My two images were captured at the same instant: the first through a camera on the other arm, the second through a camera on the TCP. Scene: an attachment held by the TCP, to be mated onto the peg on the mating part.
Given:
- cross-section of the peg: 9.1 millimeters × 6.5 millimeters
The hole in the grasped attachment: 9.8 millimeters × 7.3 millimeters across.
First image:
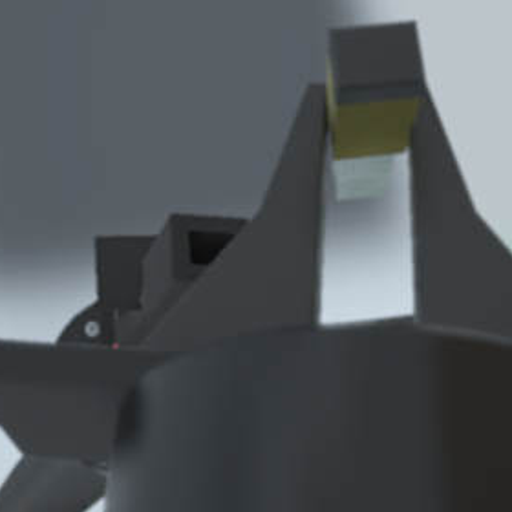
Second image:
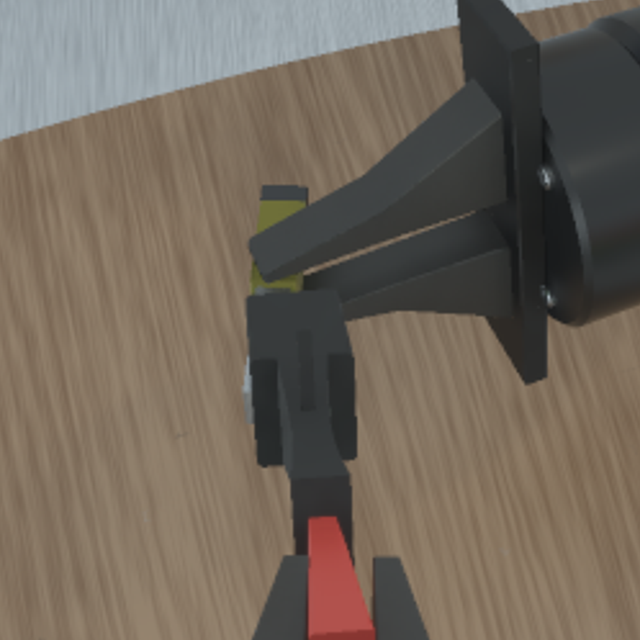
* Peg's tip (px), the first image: (358, 181)
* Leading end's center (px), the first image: (212, 248)
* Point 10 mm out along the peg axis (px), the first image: (356, 196)
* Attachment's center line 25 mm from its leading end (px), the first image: (181, 291)
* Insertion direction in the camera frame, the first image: [0.05, -0.40, -0.92]
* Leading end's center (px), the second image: (294, 341)
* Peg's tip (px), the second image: (262, 408)
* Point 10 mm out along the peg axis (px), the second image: (257, 451)
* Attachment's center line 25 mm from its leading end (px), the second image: (304, 412)
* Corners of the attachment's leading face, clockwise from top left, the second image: (244, 294), (338, 287), (342, 386), (252, 392)
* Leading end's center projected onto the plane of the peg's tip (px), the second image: (299, 295)
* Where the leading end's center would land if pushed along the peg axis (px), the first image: (206, 236)

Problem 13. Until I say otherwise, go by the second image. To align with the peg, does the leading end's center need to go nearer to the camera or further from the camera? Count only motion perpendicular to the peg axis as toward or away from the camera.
Further

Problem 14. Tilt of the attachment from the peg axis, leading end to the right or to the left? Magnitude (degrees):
5° left

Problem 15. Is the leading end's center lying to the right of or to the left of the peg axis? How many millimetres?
4.2 mm right

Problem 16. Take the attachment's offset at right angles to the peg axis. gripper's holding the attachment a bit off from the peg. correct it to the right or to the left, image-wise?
to the left

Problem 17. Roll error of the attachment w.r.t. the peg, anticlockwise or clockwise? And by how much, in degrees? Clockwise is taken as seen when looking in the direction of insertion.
1° anticlockwise

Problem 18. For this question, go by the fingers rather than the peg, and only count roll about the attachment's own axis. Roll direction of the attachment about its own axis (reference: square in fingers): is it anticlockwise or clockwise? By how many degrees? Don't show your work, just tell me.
2° anticlockwise

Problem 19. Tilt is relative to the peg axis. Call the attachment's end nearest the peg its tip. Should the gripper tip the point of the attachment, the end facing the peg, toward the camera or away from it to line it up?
Toward the camera

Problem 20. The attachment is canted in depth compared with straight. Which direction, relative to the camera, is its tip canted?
Away from the camera

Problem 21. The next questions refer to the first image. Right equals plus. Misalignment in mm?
-29.7 mm
